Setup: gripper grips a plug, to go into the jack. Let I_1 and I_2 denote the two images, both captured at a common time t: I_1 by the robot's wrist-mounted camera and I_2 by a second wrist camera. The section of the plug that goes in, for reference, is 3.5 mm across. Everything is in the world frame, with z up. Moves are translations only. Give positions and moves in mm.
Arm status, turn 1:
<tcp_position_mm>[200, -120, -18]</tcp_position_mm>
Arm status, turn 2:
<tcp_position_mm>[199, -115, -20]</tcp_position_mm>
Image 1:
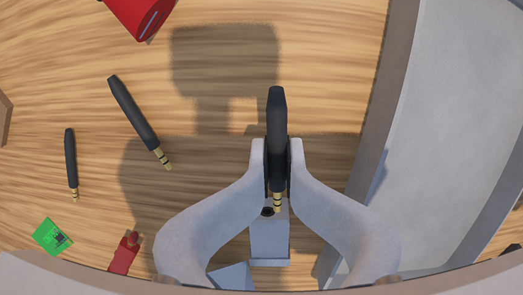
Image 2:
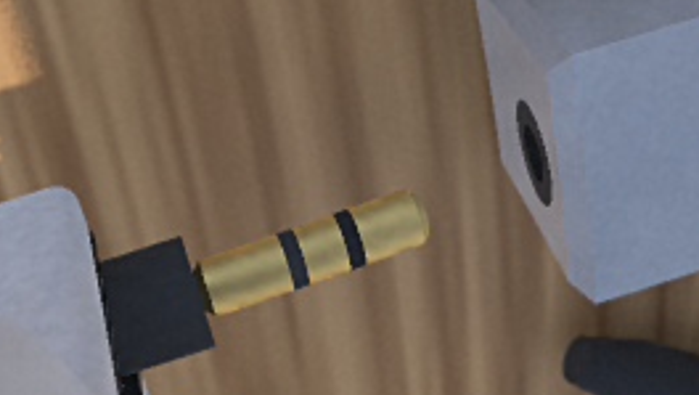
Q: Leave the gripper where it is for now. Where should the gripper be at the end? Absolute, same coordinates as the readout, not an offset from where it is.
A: [199, -115, -20]

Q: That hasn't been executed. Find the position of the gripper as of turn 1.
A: [200, -120, -18]
